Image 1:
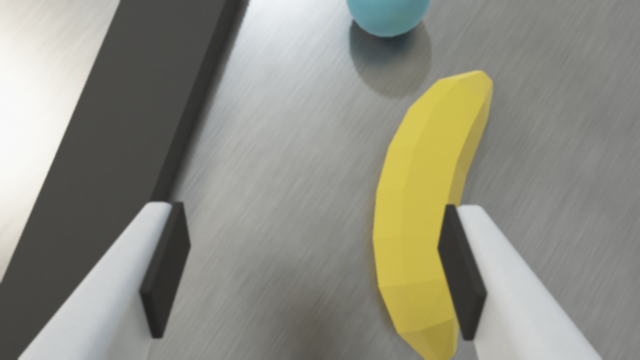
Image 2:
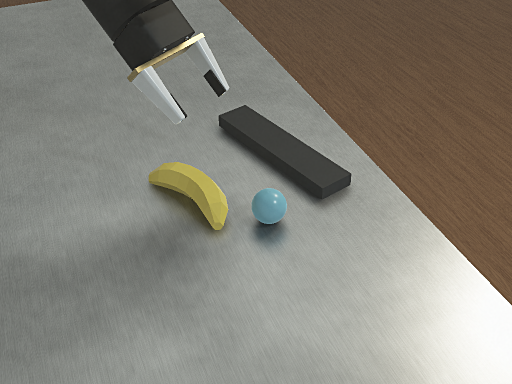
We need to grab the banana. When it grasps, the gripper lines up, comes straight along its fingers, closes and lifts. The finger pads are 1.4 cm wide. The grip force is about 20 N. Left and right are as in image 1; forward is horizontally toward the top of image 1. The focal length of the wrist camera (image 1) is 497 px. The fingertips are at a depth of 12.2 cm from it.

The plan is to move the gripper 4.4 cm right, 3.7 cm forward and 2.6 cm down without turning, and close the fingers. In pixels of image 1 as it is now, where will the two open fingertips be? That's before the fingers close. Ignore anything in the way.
(356, 113) and (554, 115)

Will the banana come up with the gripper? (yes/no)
no
